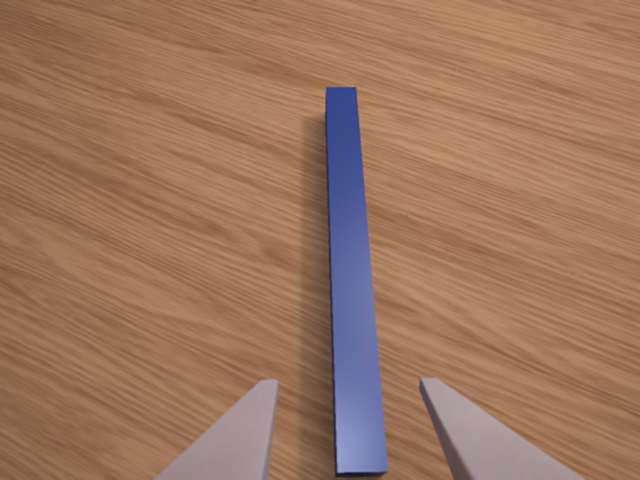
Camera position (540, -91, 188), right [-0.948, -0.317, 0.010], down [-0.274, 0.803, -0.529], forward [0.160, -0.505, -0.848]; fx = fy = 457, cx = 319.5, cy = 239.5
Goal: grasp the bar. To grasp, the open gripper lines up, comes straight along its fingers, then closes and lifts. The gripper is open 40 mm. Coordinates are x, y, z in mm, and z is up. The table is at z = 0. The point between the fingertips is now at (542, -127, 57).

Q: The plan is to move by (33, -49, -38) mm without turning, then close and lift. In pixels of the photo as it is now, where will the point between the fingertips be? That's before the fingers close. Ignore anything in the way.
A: (300, 270)

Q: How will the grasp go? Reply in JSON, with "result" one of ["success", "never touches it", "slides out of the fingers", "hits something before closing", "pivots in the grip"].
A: {"result": "hits something before closing"}

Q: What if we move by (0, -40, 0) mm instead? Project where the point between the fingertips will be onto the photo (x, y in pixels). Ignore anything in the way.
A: (383, 268)

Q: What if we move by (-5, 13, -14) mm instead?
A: (351, 445)

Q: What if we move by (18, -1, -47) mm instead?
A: (295, 399)
